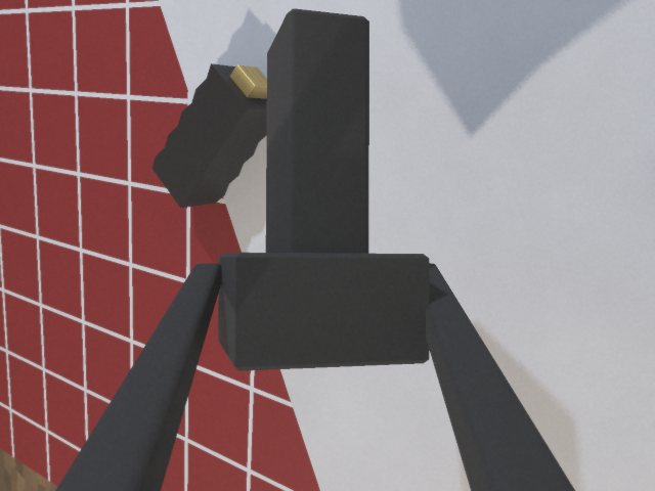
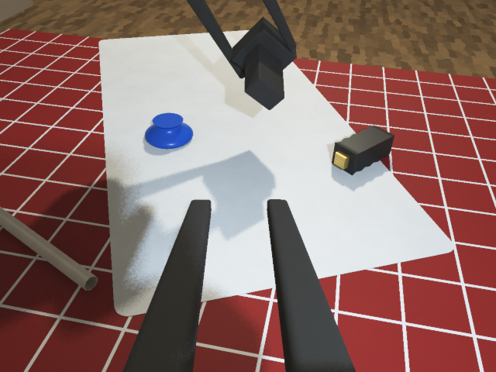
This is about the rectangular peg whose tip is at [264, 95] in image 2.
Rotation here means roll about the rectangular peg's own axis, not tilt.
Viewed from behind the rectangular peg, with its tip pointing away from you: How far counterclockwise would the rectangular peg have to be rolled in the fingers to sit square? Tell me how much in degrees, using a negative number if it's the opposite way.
14
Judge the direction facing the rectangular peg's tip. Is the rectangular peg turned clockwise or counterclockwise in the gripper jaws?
counterclockwise
